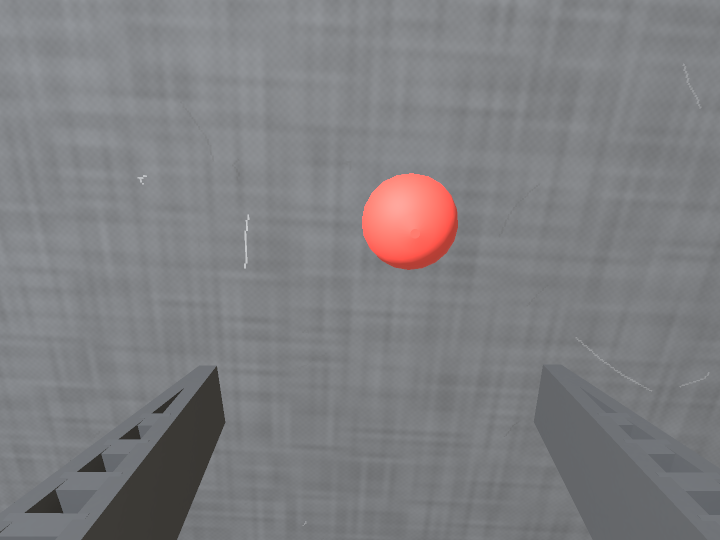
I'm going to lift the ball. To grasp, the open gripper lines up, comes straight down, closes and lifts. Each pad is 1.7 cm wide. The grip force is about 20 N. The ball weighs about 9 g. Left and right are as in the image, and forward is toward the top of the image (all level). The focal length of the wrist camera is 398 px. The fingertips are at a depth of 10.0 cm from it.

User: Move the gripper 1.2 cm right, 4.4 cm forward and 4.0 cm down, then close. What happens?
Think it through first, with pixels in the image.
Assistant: Open fingertips: (286, 195) and (543, 193)
Their height above the table: 1.7 cm
Way in: clear.
The fingers overlap it by 1.3 cm from their tips.
Width at the pads: 2.9 cm
Once gripped, the pads press on it about 15° from head-on.
Weight: about 9 g
Center of mass: (409, 222), 0.7 cm horizontally from the middle of where it's gripped
The pads can hold that.
Answer: It's held firmly, and lifts cleanly.
